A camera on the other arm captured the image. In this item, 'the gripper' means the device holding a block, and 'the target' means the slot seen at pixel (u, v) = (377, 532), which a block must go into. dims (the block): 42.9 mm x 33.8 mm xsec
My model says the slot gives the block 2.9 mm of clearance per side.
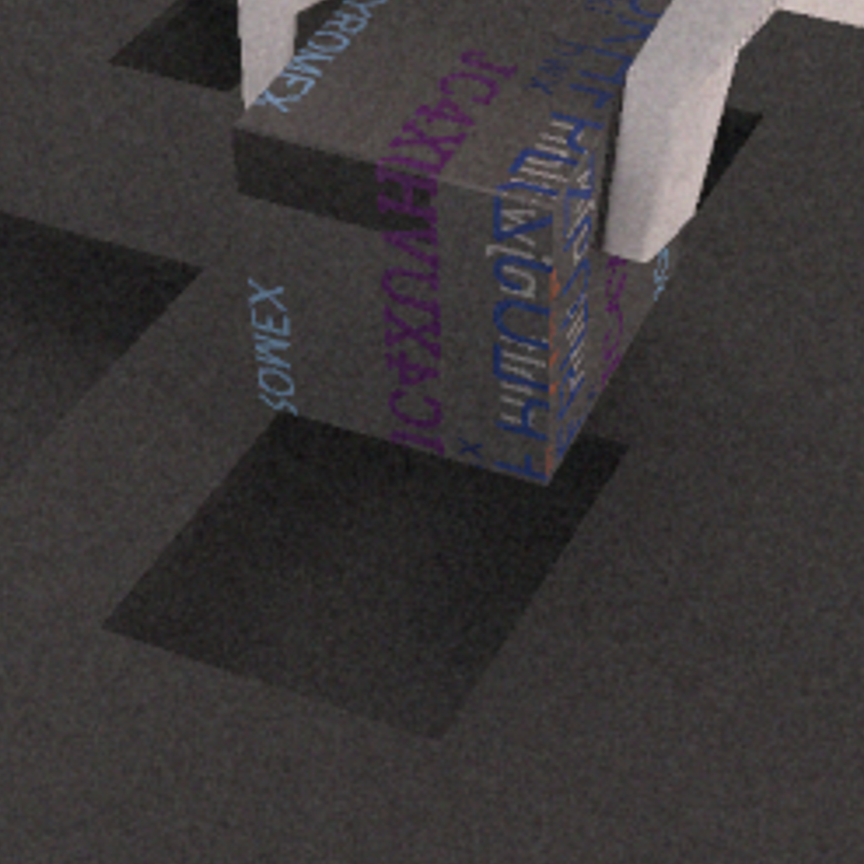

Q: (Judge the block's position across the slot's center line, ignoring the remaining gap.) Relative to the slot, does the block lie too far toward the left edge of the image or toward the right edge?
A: It lies too far toward the right edge.
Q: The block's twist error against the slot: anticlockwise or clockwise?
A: The twist error is anticlockwise.
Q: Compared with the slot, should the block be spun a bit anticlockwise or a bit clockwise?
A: clockwise
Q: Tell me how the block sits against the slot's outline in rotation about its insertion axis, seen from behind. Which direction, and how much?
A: Counterclockwise, 2.7 degrees
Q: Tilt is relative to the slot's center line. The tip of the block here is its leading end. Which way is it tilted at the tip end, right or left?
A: left
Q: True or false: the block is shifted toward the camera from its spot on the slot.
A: False
